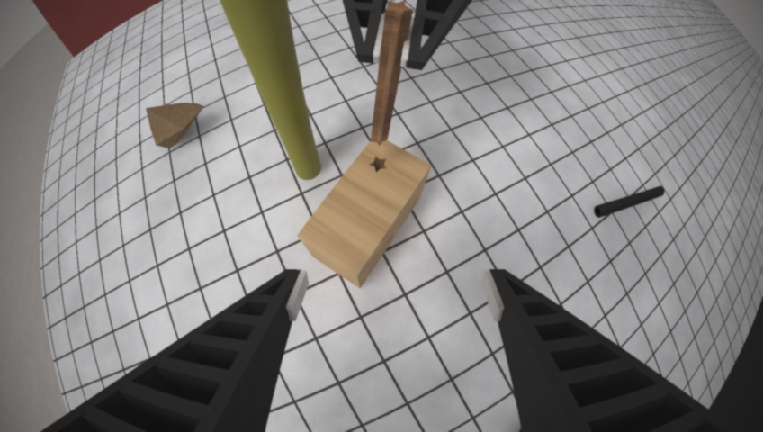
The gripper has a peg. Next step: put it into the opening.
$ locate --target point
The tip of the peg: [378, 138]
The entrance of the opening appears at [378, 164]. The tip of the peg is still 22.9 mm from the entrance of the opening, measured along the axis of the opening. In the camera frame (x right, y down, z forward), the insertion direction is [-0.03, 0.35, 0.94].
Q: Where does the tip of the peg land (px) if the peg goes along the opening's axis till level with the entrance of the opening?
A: [377, 163]
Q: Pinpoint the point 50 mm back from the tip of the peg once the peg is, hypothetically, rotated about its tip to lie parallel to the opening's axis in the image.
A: [382, 53]
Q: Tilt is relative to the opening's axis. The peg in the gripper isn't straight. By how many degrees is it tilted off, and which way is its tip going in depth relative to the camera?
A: 2°, tip away from the camera
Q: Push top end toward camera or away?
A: away
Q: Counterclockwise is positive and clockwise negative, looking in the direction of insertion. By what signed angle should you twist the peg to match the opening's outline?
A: -24°
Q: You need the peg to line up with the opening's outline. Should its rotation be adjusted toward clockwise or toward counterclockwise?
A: It should be adjusted toward clockwise.
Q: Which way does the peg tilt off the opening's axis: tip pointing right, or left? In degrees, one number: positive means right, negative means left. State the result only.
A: -3
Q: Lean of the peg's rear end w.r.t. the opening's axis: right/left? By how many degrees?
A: right, 3°
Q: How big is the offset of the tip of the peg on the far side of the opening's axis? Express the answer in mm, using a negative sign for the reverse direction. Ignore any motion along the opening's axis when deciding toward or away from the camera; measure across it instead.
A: 0.1
